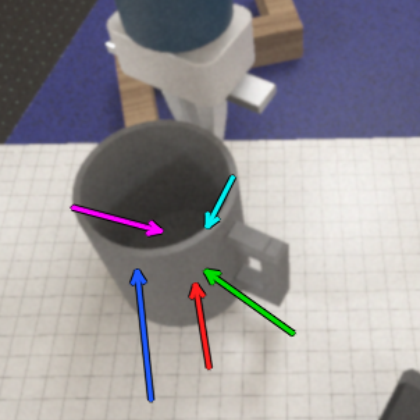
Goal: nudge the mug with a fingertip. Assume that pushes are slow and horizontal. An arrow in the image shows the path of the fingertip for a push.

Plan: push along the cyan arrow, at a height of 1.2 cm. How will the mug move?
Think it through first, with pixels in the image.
The push goes from [232, 177] to [207, 226].
In the image, it goes mostly down.
The center of mass is at [183, 239]. Projected to the push's height, it's at [190, 259].
The push's line passes through the center of mass.
Pushing down, through the center of mass, slides it with almost no turn.
Answer: It slides along with almost no turn.
